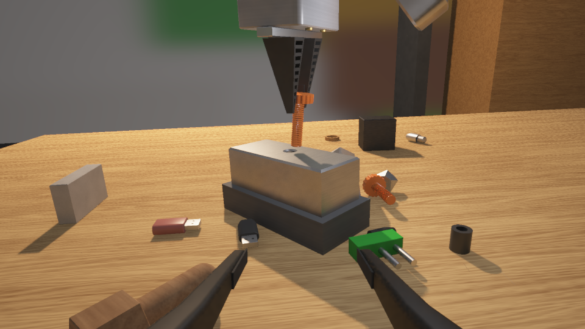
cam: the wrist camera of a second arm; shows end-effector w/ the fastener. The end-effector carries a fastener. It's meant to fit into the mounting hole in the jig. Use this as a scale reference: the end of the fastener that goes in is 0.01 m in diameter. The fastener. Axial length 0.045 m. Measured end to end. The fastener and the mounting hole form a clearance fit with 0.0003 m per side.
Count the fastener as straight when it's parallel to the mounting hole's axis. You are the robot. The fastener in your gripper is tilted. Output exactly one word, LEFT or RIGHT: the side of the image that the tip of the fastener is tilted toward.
LEFT
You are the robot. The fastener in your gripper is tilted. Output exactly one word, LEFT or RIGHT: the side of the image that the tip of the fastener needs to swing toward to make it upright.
RIGHT
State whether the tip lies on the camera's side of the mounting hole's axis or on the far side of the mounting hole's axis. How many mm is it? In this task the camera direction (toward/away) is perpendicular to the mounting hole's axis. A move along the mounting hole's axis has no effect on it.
Can't tell exactly from this view: somewhere between 18.0 mm to the camera's side and 2.0 mm to the camera's side. A closer look or another angle would help.
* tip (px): (296, 145)
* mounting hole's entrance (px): (290, 150)
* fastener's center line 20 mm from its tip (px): (297, 123)
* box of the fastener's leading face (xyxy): [290, 144, 301, 147]
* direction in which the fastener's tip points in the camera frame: [-0.06, 0.95, 0.31]
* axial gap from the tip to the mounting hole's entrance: 5.8 mm
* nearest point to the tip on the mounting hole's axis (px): (289, 144)
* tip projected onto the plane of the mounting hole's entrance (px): (296, 152)
